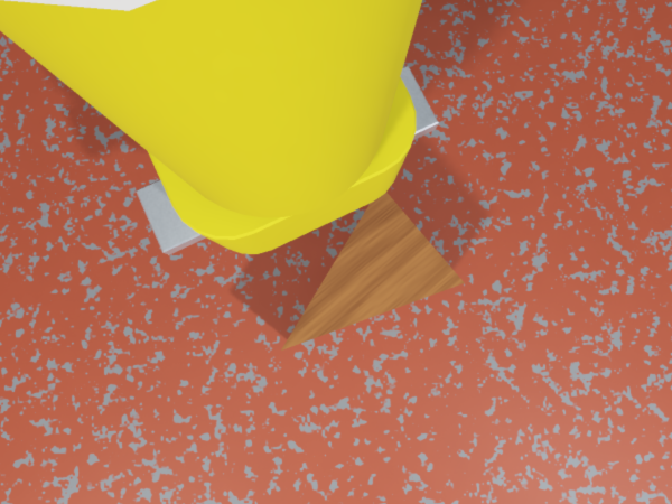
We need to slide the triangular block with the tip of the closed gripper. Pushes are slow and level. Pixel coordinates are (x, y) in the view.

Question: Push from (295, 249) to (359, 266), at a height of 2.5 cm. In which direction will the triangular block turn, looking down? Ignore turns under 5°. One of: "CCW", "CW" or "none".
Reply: none
